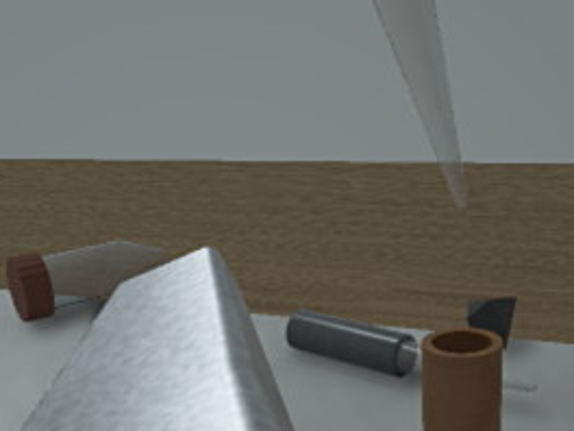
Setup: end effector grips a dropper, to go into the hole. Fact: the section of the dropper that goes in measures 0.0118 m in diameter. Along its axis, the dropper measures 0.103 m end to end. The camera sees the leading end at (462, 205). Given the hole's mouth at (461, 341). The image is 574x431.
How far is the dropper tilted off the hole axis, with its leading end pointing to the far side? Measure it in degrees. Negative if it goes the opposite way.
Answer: 15

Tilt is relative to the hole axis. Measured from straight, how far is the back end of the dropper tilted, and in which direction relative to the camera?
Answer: 15°, toward the camera

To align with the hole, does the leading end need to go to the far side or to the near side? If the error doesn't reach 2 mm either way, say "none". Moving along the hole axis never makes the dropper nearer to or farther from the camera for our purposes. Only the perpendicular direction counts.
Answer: none

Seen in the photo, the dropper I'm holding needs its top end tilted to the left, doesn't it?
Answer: No

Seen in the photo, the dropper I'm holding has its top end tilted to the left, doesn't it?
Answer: Yes
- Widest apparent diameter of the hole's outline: 62 px
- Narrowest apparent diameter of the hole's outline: 22 px
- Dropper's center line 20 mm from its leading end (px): (438, 120)
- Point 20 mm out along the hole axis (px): (461, 255)
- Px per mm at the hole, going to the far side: 1.7
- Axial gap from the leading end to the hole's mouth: 31.0 mm
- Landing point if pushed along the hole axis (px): (462, 342)
